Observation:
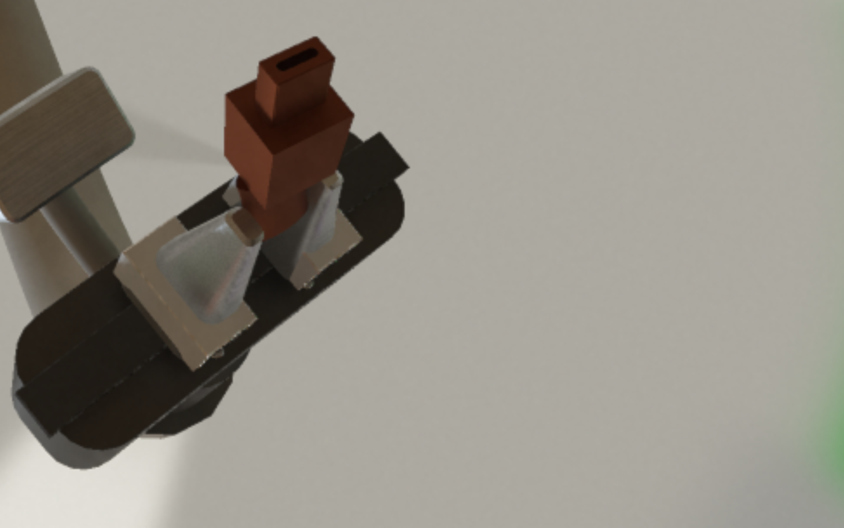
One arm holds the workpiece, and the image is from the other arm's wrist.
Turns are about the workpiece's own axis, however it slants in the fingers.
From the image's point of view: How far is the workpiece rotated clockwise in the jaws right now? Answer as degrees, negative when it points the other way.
9

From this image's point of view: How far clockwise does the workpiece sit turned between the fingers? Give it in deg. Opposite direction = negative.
9

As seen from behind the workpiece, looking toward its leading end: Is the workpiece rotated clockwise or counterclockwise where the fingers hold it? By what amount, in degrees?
counterclockwise, 9°
